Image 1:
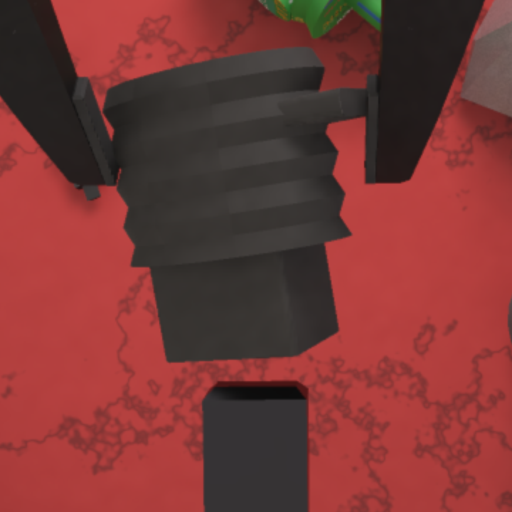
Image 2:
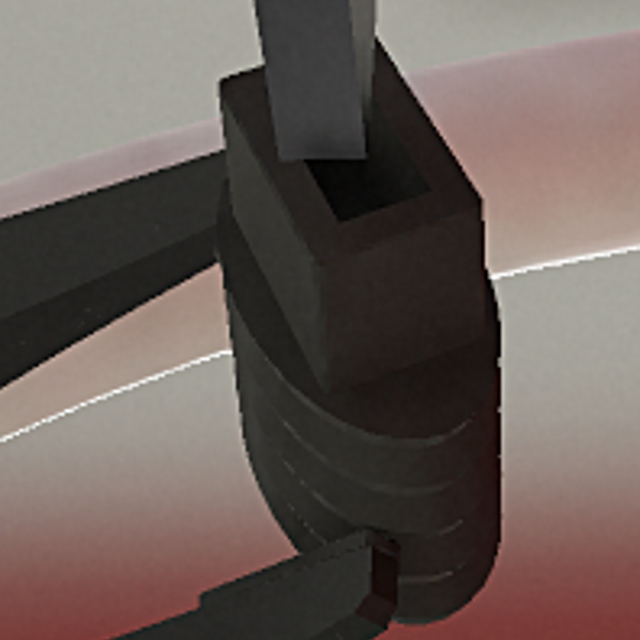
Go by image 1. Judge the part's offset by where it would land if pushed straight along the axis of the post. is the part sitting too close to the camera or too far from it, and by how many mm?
too far from the camera, 1 mm
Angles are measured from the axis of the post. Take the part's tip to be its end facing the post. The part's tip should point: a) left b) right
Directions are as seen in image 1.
a
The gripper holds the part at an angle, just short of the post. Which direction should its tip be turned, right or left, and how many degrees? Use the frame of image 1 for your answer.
Left, 9 degrees
